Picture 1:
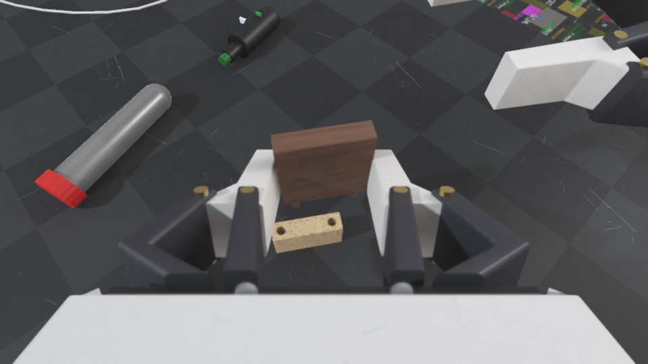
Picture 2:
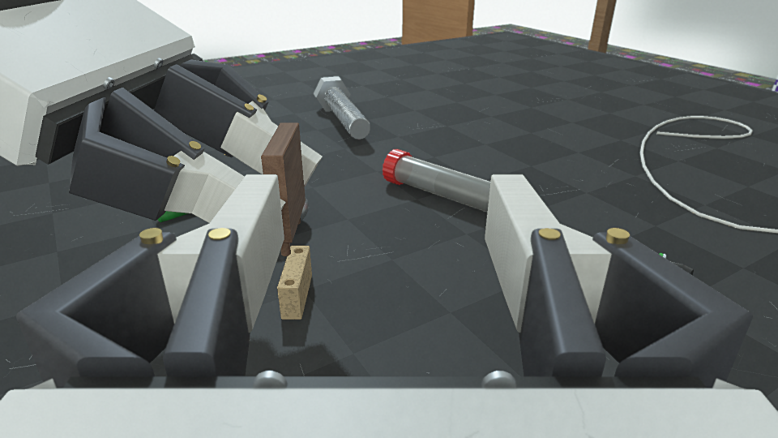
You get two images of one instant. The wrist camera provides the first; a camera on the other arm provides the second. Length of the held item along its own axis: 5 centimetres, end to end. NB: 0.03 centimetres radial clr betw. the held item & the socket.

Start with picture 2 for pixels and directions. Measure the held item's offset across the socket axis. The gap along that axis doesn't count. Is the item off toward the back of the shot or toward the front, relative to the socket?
Toward the front

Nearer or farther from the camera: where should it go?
farther

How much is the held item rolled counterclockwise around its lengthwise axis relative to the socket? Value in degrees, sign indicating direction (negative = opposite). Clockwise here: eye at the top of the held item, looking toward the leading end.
0

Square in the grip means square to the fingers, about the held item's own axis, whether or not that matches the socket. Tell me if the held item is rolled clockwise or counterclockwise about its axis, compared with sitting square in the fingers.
counterclockwise

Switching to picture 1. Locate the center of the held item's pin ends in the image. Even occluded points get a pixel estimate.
[324, 199]

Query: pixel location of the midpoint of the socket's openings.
[306, 225]

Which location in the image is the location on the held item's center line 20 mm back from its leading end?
[324, 178]

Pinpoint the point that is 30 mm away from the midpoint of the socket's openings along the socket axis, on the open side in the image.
[304, 199]

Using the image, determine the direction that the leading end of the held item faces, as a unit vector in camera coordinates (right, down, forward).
[0.00, 0.51, 0.86]

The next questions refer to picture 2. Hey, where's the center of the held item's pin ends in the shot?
[291, 238]

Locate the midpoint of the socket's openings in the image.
[294, 265]

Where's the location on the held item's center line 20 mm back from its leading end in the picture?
[287, 200]

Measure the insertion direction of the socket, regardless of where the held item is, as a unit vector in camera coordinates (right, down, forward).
[0.00, 0.87, 0.50]

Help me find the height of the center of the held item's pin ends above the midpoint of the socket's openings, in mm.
22.3

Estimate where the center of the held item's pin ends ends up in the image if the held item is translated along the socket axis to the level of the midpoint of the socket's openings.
[295, 277]

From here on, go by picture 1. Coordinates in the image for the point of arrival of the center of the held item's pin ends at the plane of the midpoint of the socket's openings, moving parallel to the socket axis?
[324, 218]
